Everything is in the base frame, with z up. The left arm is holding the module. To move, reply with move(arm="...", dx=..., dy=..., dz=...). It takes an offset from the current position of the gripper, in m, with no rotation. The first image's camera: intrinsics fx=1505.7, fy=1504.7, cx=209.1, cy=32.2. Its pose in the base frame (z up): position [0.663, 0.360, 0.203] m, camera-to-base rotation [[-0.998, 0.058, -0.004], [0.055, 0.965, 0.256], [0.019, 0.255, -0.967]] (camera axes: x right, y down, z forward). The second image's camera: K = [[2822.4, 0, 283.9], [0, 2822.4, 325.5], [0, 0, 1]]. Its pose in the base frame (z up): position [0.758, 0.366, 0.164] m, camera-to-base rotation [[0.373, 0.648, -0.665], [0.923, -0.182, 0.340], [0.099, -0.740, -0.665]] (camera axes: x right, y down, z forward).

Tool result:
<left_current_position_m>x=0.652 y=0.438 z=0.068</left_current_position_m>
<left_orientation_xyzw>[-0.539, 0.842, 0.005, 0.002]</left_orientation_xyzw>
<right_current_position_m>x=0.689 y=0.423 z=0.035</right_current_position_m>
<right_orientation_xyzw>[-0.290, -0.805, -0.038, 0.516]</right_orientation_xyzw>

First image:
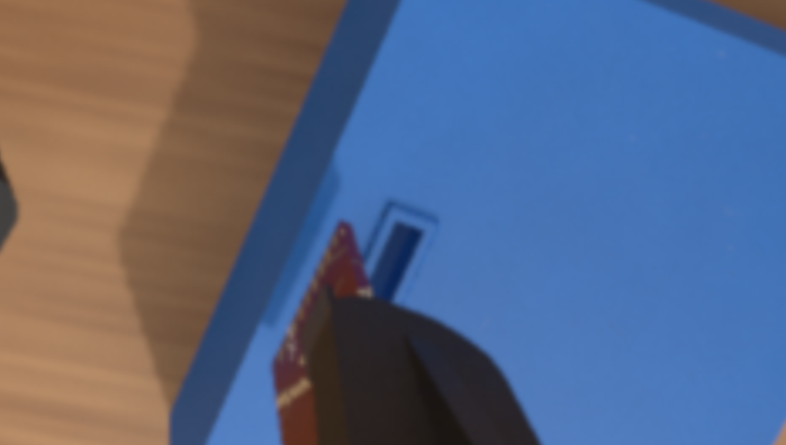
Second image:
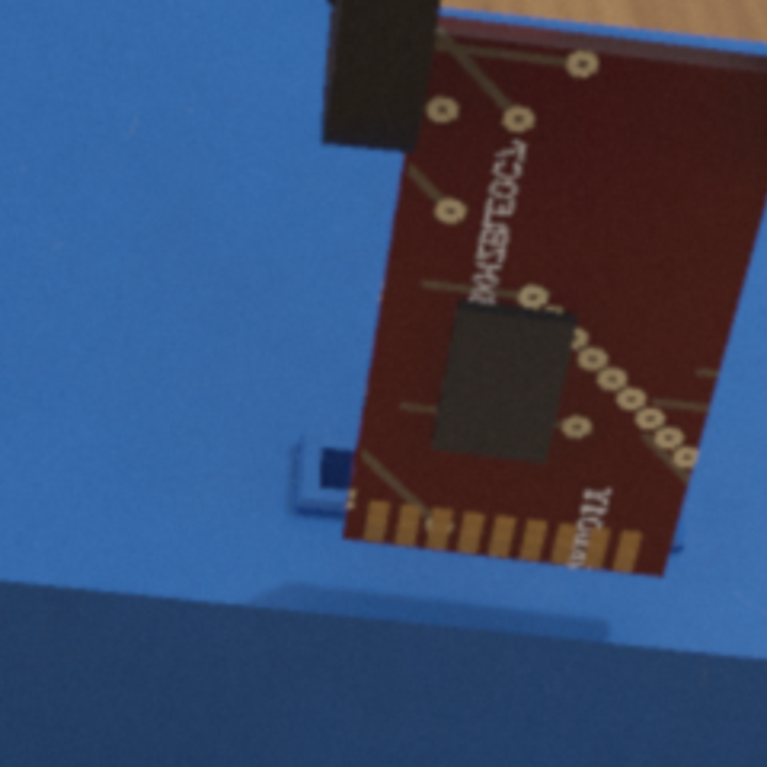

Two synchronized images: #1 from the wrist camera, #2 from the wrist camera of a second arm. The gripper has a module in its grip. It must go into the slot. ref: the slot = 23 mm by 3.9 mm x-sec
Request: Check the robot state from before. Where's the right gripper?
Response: x=0.689 y=0.423 z=0.035
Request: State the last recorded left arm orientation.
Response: [-0.539, 0.842, 0.005, 0.002]
